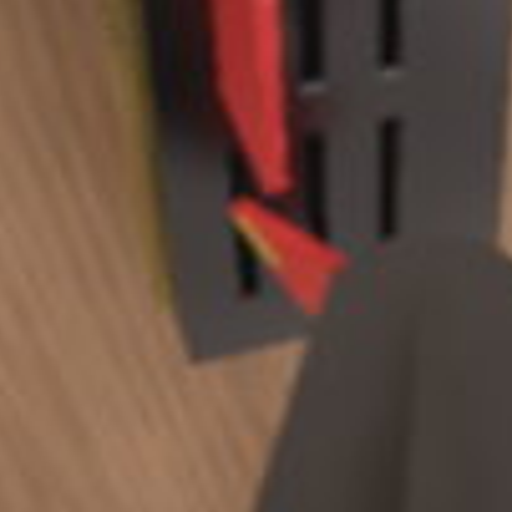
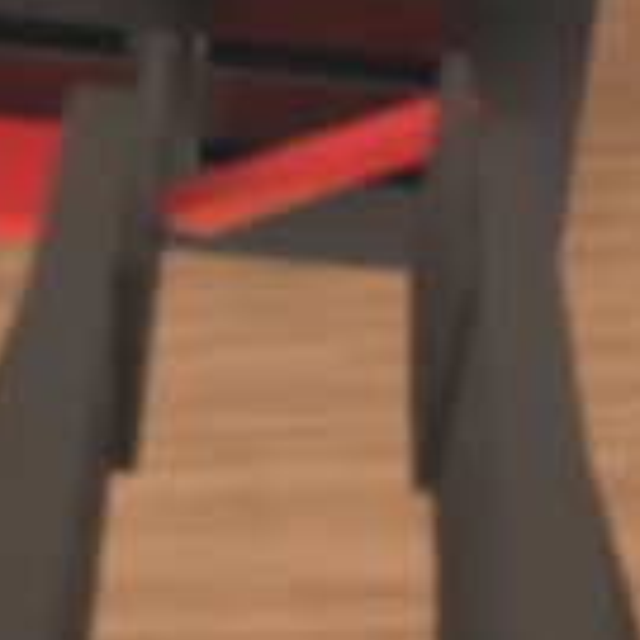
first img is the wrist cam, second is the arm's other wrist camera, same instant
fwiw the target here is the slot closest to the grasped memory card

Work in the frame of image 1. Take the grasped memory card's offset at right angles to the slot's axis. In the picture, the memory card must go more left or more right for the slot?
More left
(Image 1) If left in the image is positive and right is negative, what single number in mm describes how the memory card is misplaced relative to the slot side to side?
-1.9 mm
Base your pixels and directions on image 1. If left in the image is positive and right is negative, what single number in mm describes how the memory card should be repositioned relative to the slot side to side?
+1.9 mm
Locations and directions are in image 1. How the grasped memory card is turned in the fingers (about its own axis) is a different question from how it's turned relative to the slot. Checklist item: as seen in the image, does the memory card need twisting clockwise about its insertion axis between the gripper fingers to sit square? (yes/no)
Yes
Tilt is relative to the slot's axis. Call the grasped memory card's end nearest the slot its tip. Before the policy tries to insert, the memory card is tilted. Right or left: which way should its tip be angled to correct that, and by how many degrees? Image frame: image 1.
Right, 27 degrees
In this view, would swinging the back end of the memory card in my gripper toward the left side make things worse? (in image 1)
No
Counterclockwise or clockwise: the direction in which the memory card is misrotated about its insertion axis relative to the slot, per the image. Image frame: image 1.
counterclockwise
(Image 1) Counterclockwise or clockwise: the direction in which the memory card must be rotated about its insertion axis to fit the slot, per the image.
clockwise
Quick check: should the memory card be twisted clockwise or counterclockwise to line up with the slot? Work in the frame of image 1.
clockwise
